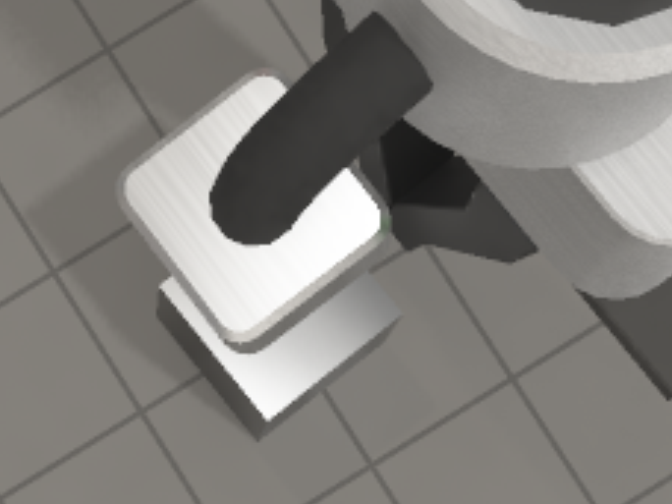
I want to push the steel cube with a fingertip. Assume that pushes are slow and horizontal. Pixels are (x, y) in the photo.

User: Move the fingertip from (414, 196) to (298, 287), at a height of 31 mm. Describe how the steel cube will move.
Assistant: It slides along with almost no turn.
